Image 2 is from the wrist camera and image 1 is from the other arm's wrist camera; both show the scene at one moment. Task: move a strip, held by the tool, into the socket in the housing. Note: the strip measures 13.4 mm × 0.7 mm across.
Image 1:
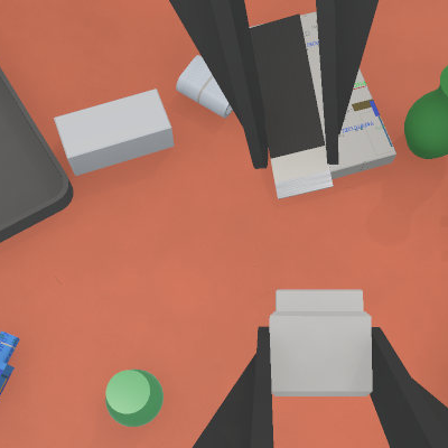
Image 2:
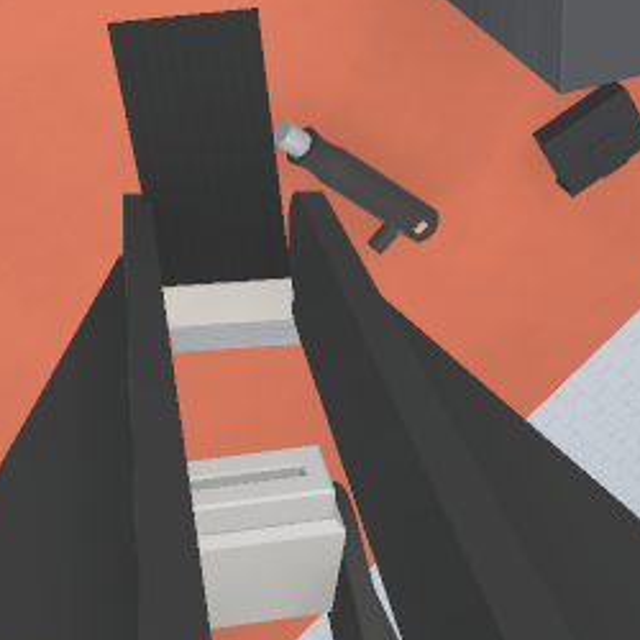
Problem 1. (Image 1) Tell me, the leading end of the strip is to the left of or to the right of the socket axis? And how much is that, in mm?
Left, 2.8 mm
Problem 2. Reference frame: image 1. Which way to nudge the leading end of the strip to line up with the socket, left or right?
Right
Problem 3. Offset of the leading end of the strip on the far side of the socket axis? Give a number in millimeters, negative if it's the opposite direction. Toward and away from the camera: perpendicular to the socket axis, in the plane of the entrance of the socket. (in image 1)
-0.5
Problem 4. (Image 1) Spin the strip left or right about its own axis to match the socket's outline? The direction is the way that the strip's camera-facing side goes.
Right
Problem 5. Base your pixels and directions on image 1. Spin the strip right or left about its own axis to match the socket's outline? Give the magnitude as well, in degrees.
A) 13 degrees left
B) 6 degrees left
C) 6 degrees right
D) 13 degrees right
D
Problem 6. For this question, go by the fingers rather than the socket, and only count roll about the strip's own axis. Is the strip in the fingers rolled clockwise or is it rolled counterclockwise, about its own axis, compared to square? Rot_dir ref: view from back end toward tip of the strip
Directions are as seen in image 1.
Clockwise
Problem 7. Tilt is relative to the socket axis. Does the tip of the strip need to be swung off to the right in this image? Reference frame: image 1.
No.
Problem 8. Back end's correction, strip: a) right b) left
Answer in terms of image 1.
a
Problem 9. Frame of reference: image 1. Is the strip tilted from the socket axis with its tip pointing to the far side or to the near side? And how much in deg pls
0 degrees
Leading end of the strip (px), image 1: (305, 192)
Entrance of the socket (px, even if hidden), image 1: (318, 290)
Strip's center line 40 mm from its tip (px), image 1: (275, 36)
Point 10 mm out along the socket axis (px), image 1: (317, 248)
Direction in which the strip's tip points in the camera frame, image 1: [0.17, 0.98, -0.12]
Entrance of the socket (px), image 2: (246, 476)
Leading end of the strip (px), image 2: (236, 345)
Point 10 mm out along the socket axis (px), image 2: (252, 421)
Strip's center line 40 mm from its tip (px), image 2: (187, 50)
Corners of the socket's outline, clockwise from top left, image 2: (186, 479), (302, 464), (305, 473), (189, 488)
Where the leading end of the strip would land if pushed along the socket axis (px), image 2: (223, 481)
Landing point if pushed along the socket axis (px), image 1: (305, 290)
